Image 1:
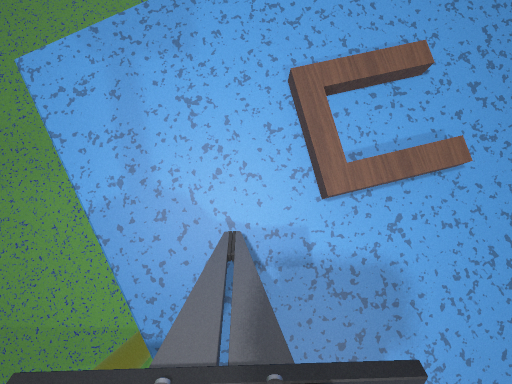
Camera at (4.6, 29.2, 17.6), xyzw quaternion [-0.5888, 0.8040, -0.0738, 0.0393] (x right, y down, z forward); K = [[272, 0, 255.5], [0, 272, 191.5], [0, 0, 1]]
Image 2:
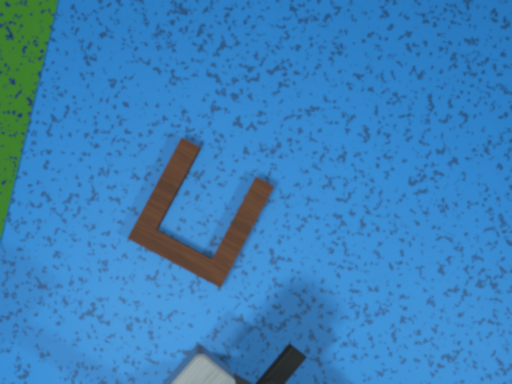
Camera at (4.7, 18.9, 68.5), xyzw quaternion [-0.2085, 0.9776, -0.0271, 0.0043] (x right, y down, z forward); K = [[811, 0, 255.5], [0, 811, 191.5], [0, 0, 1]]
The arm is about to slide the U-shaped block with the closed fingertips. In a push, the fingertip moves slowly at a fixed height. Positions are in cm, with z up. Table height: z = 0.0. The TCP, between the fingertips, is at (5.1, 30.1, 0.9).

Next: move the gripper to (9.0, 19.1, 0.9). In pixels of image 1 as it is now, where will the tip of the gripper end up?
(374, 124)

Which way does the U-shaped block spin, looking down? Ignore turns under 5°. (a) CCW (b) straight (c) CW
a

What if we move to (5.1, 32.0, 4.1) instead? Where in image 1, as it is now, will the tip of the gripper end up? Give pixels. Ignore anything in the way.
(190, 245)
